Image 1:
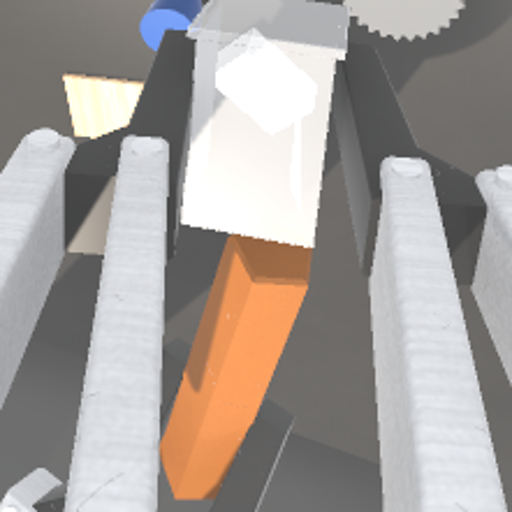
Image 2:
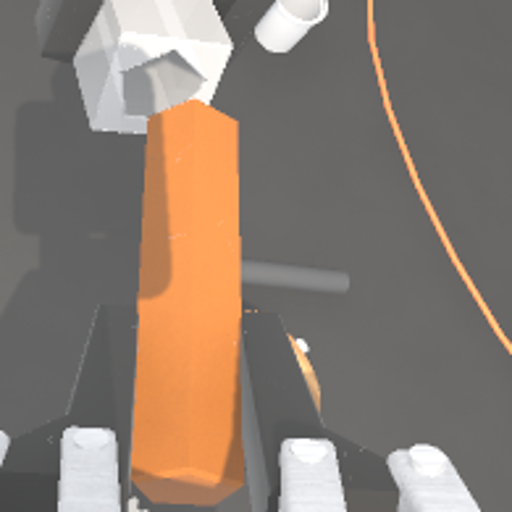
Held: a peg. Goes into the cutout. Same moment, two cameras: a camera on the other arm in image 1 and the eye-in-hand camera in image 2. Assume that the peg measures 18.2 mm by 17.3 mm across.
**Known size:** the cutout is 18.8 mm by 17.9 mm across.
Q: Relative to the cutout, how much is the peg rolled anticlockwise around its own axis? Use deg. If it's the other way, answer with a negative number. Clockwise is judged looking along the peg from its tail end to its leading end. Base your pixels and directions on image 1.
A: 16
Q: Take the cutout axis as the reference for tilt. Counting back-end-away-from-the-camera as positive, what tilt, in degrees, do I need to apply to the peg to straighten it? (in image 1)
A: -14 degrees
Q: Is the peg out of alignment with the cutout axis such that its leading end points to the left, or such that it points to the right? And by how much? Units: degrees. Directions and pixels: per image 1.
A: Right, 10 degrees
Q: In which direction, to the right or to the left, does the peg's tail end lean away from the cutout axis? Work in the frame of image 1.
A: Left
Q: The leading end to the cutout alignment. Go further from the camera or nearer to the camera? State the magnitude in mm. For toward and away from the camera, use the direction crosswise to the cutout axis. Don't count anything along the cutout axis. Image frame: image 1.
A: Nearer, 0.7 mm
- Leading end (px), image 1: (274, 249)
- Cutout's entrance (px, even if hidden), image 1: (255, 202)
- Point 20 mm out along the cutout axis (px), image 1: (246, 292)
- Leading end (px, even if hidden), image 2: (191, 125)
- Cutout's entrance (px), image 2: (161, 89)
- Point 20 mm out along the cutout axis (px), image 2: (183, 151)
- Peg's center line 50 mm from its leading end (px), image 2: (187, 346)
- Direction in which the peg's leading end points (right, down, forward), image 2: [0.05, -0.82, 0.58]
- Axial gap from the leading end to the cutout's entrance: 10.0 mm
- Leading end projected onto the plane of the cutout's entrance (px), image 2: (180, 95)
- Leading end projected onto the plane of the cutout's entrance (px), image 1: (279, 203)
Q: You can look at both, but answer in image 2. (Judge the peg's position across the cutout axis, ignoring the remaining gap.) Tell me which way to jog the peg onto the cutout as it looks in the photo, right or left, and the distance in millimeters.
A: Left, 3.3 millimeters
